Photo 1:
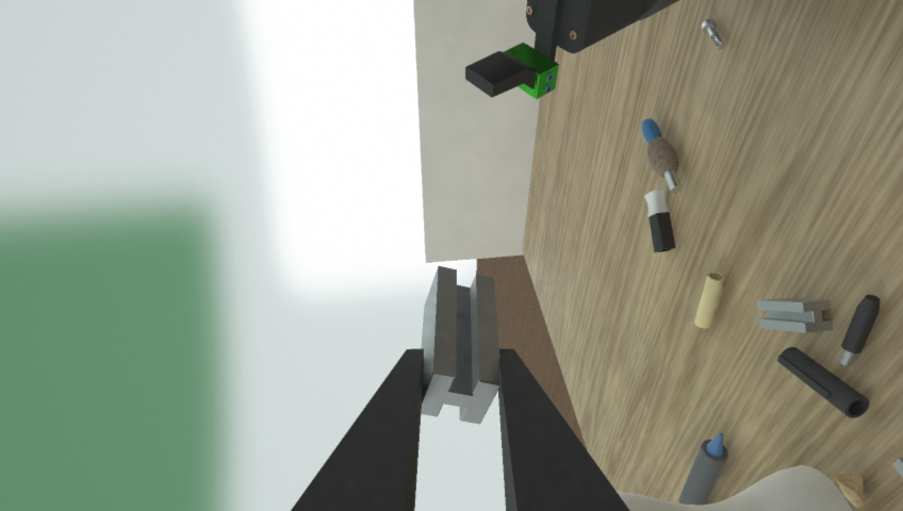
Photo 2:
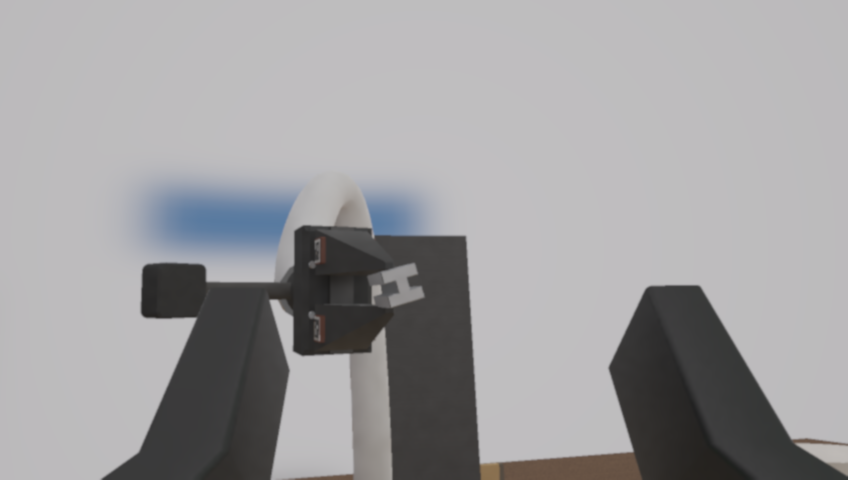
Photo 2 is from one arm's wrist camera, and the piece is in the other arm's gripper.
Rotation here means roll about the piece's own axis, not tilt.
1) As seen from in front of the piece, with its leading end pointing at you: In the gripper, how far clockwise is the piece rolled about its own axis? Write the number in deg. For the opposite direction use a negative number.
-16
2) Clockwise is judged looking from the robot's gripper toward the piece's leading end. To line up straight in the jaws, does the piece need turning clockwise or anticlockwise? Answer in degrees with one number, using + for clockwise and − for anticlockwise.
-16
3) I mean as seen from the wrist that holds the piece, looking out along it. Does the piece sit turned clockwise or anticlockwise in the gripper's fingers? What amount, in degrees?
Clockwise, 16°
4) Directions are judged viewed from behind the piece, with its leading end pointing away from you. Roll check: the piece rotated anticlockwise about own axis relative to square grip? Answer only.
No
